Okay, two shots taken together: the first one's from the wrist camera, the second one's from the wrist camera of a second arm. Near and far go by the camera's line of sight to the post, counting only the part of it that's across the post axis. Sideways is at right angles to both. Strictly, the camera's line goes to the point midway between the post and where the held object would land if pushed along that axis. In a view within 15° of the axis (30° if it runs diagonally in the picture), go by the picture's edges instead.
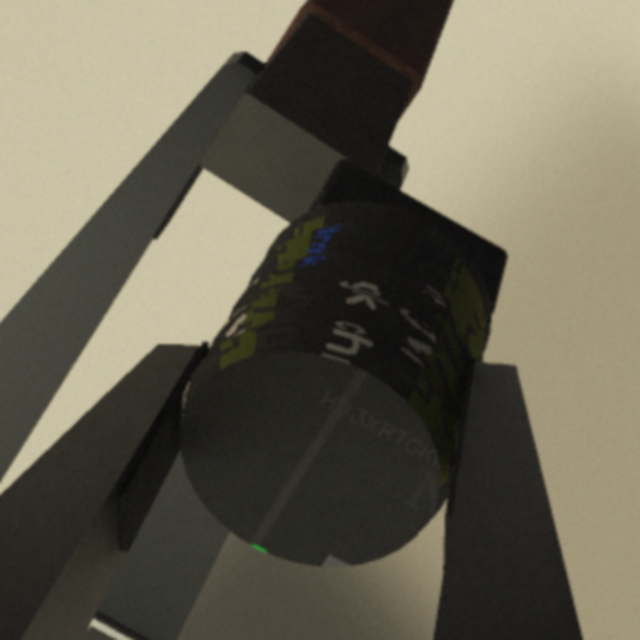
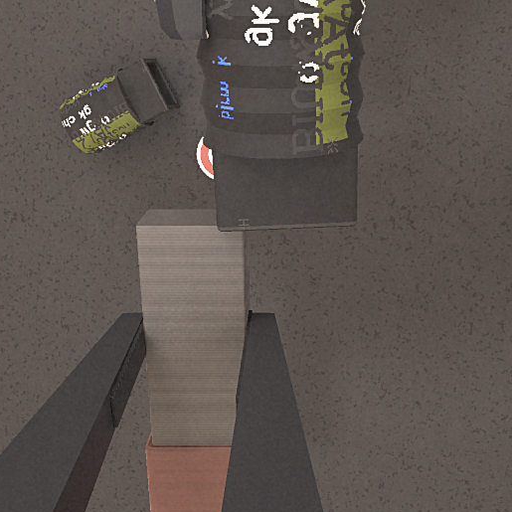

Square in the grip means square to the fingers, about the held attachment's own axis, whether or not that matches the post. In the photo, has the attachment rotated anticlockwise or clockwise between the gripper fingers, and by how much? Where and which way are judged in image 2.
It has rotated 28° clockwise between the fingers.
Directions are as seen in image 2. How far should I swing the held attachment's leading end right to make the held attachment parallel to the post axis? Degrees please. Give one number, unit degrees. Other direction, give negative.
-1
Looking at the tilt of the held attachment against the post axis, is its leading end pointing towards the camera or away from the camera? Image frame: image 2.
away
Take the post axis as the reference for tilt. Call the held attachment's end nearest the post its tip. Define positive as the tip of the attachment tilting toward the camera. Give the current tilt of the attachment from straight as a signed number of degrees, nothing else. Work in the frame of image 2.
-5
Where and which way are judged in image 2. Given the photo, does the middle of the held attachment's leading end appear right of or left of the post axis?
right
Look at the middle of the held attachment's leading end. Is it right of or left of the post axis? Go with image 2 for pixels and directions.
right
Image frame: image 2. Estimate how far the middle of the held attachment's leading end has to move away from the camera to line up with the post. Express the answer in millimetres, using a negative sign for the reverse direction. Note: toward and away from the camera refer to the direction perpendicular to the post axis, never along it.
2.8
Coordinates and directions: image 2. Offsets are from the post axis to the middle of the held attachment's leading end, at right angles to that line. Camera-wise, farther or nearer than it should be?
Nearer
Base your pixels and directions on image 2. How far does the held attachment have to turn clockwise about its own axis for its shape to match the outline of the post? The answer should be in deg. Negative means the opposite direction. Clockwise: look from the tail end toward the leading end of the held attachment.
4
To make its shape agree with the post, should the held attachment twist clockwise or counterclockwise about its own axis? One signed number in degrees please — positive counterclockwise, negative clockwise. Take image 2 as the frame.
-4
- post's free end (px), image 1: (287, 171)
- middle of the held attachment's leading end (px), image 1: (395, 255)
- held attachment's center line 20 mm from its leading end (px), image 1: (366, 326)
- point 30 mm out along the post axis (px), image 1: (237, 258)
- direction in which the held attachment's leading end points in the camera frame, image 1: [0.09, -0.45, 0.89]
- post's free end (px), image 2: (193, 217)
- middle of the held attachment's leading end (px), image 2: (285, 213)
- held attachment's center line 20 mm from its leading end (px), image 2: (282, 110)
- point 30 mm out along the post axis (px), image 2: (185, 58)
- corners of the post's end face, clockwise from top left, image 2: (148, 209), (247, 209), (243, 225), (135, 225)
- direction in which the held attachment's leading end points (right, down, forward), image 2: [0.02, 0.91, 0.41]
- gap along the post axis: 1.2 mm
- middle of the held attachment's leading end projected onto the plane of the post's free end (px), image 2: (285, 218)
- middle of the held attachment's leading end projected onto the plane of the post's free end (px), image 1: (397, 251)
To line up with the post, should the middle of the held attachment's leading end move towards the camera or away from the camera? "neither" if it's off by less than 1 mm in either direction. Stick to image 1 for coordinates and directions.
towards
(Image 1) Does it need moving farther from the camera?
No.
